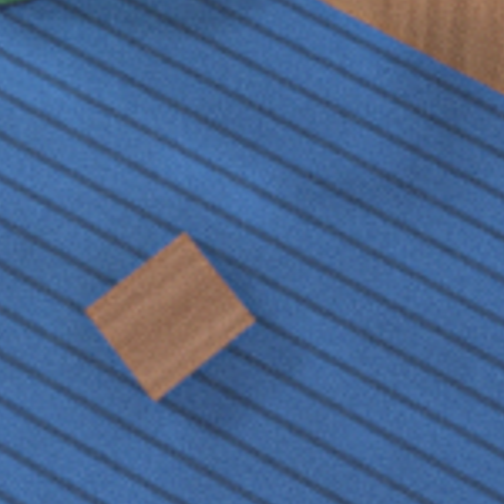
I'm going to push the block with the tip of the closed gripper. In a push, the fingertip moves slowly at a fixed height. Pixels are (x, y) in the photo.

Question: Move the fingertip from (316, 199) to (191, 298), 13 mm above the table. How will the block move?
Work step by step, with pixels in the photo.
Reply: In the photo, it goes mostly left.
The center of mass is at (169, 317).
The push's line passes through the center of mass.
Pushing left, through the center of mass, slides it with almost no turn.
Answer: It slides along with almost no turn.
